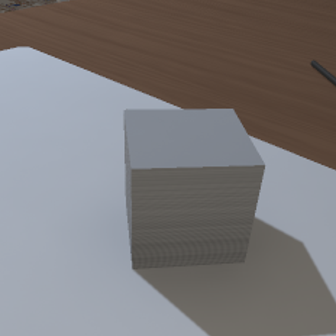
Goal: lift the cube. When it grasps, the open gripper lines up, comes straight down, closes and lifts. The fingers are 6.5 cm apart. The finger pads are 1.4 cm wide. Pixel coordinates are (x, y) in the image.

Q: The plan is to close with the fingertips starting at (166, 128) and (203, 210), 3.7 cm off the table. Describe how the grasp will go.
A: It's held firmly, and lifts cleanly.
